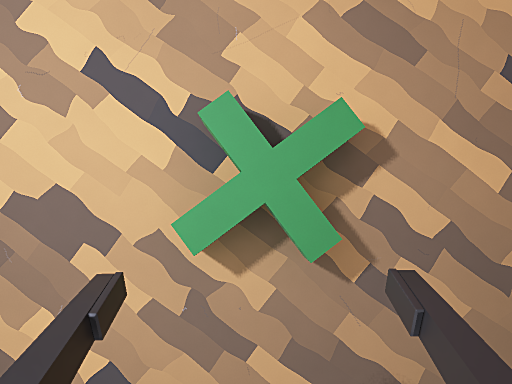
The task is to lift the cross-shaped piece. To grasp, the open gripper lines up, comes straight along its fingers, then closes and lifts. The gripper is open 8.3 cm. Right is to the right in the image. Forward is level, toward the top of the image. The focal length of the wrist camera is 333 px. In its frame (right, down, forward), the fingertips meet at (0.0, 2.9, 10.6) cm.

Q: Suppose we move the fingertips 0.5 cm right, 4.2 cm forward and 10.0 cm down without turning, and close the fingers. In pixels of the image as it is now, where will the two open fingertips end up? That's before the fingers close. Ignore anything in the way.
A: (198, 182) and (330, 180)

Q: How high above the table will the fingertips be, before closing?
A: 1.9 cm

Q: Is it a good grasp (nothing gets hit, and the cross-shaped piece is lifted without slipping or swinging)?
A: Yes.
